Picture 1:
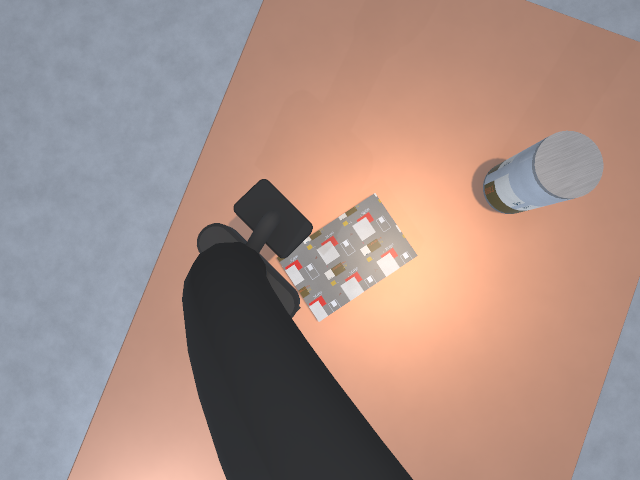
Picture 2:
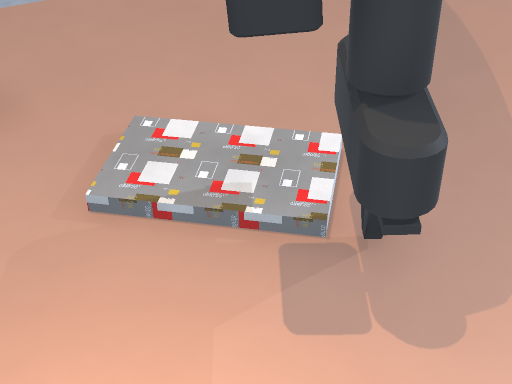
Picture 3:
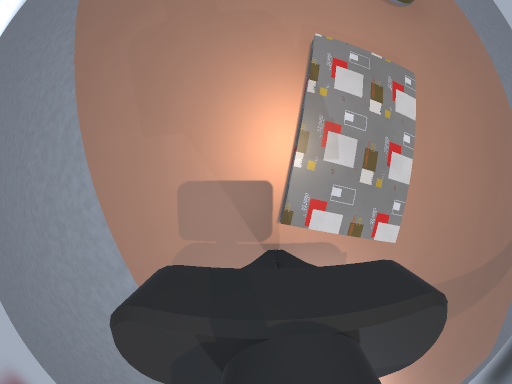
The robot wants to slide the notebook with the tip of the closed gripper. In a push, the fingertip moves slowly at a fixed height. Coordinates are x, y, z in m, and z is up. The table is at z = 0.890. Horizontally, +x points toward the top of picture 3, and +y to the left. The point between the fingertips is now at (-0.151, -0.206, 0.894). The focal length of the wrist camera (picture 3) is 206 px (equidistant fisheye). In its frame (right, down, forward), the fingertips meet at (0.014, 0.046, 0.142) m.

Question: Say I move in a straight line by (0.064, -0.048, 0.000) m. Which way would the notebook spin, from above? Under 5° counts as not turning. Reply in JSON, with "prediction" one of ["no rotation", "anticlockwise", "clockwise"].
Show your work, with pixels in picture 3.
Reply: The push goes from (275, 256) to (342, 166).
In picture 3, it goes mostly up.
The center of mass is at (361, 134).
The push's line passes through the center of mass.
Pushing up, through the center of mass, slides it with almost no turn.
Answer: {"prediction": "no rotation"}
